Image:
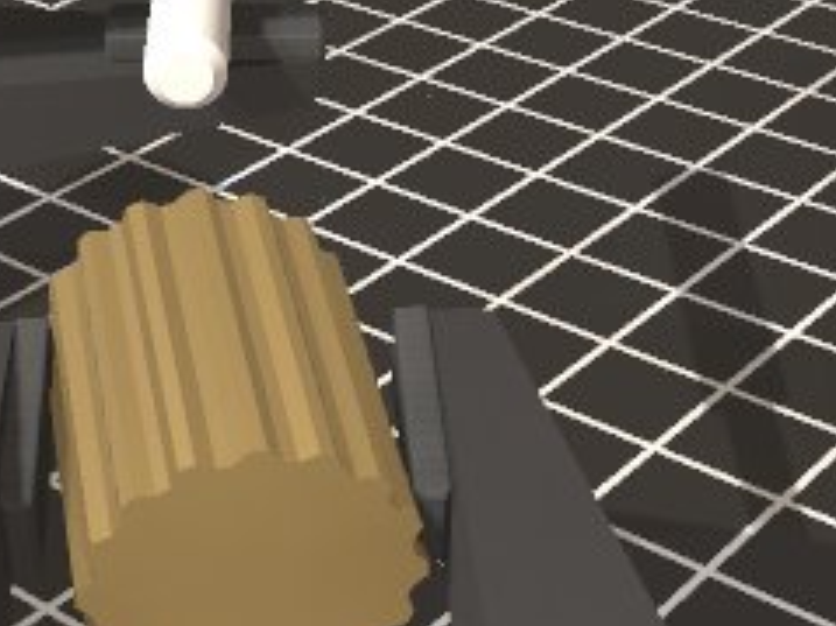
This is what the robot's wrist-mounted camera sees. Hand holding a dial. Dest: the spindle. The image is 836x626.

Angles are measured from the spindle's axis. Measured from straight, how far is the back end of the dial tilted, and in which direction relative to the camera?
2°, away from the camera
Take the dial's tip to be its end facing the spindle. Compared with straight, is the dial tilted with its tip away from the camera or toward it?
It's tilted with its tip toward the camera.
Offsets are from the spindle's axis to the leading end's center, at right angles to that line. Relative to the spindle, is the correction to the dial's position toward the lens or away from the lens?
Toward the lens
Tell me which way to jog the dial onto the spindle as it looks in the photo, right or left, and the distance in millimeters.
Left, 1.9 millimeters
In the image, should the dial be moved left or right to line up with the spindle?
Left
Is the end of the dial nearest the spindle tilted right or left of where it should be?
left
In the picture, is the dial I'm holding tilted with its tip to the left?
Yes
